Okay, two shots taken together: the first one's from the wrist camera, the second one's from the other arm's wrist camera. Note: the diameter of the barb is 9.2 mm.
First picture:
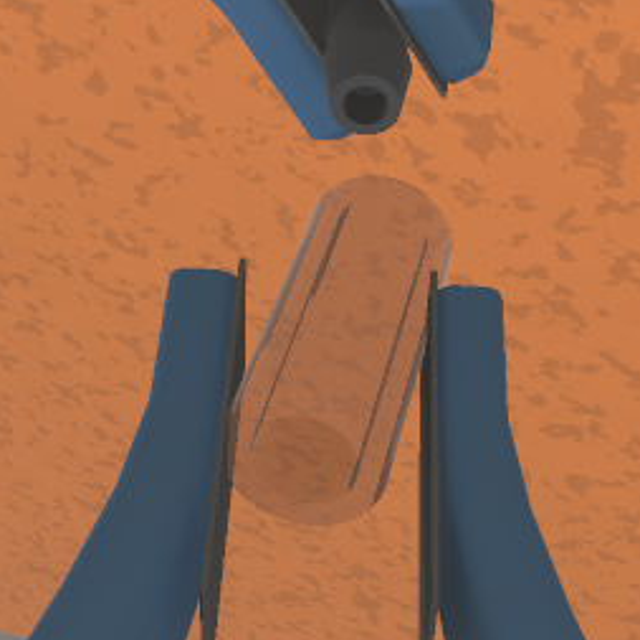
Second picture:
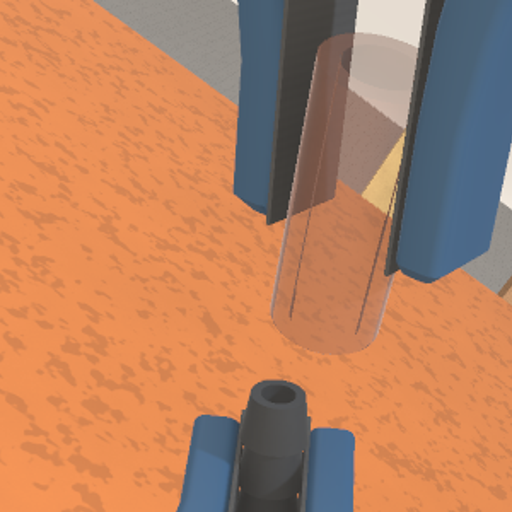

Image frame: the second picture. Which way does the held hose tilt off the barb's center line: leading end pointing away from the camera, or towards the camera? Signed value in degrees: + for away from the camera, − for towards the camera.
11
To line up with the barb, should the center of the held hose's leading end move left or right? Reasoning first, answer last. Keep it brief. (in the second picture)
Leading end at (324, 318), barb at (278, 394)
Gap along the axis ≈ 5.5 mm
Pushed straight on, it lands at (320, 354)
Its miss has a component of 37.0 px right
Scale that way ≈ 7.54 px/mm
Offset = 37.0 / 7.54 = 4.9 mm
Answer: left
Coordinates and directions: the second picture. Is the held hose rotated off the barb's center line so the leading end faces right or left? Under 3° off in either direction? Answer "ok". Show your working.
Leading end at (324, 318)
30 mm back along its center line: (371, 118)
If it were straight, that would be at (352, 94)
The difference has a component of 20.4 px right
At about 8.57 px/mm, that's 20.4 / 8.57 = 2.4 mm
Its tail end leans asin(2.4 / 30) = 5° that way, so its leading end points left
Answer: left
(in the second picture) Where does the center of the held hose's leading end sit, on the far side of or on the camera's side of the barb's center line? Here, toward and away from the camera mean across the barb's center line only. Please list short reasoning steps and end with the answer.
The second picture: leading end at (324, 318), barb at (278, 394)
The first picture: leading end at (381, 237), barb at (365, 105)
Let g be the gap along the axis, d the offset away from the second picture's camera, and s the offset to the right in the second picture
s ≈ 4.9 mm
In the second picture it looks 10.7 mm out along the axis: 0.85 g + 0.53 d - 0.01 s = 10.7
In the first picture it looks 2.2 mm across the axis (right is positive): 0.55 d - 0.84 s = 2.2
Solving: g = 5.5 mm, d = 11.5 mm
Answer: far side
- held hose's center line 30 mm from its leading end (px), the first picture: (319, 415)
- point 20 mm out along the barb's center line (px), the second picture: (292, 250)
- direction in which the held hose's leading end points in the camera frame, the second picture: [-0.21, 0.65, 0.73]
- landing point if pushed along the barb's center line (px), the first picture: (382, 204)
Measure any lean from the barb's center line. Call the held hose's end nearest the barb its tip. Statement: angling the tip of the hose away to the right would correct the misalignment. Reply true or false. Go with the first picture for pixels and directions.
false
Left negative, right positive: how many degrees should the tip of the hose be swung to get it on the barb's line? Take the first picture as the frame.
-10°
